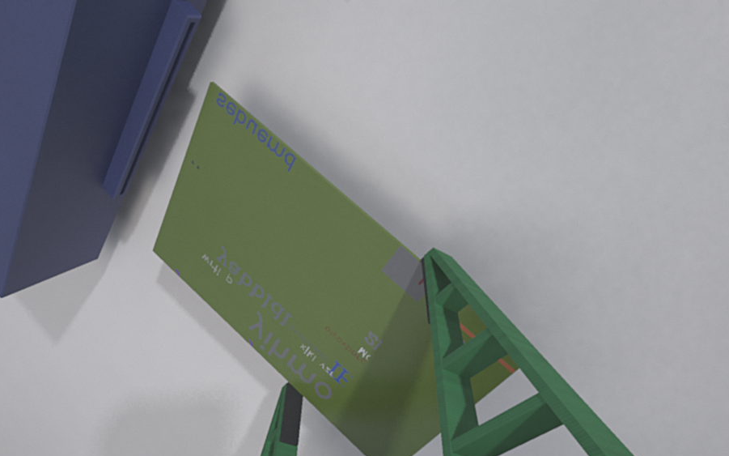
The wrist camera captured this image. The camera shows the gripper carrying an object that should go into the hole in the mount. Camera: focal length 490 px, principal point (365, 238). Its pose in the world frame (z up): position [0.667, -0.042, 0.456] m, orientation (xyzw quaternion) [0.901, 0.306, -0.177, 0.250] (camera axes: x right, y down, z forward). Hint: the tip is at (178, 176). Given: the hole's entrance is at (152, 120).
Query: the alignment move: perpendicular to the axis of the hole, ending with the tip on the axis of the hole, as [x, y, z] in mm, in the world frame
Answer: [0.9, 6.9, 0.7]

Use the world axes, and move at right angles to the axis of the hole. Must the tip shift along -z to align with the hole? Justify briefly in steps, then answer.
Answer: Move right ≈ 4.4 mm, along [0.09, 0.70, -0.71]
Move farther from the camera ≈ -5.5 mm, along [-0.09, -0.71, -0.70]
z: 4.4 × -0.71 + -5.5 × -0.7 = 0.7 mm
=> no

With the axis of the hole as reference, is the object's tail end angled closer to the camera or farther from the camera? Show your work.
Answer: If it were straight, the object would be seen about 66° from end-on
It's seen about 61° from end-on
Its tail end leans 66 - 61 = 5° closer to the camera, so its tip points farther from the camera
=> closer

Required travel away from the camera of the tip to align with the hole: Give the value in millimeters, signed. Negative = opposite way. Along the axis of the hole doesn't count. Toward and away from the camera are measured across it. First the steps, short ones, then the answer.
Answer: Tip at (178, 176), hole at (152, 120)
Gap along the axis ≈ 12.4 mm
Pushed straight in, it lands at (146, 140)
Its miss has a component of 12.3 px farther from the camera
Scale that way ≈ 2.25 px/mm
Offset = 12.3 / 2.25 = 5.5 mm
=> -5.5

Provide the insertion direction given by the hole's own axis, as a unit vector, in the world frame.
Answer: [-0.99, 0.13, 0.00]

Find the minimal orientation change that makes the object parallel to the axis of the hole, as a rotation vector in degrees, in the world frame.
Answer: [0, 0, -7]

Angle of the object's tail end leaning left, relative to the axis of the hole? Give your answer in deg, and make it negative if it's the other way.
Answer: -5

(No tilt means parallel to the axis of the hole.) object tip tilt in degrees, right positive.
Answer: -5
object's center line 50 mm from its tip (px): (328, 313)
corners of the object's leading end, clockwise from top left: (207, 86), (210, 86), (155, 245), (153, 247)
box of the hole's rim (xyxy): [120, 26, 193, 192]
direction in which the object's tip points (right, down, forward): [-0.75, -0.65, 0.16]
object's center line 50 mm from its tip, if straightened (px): (316, 327)
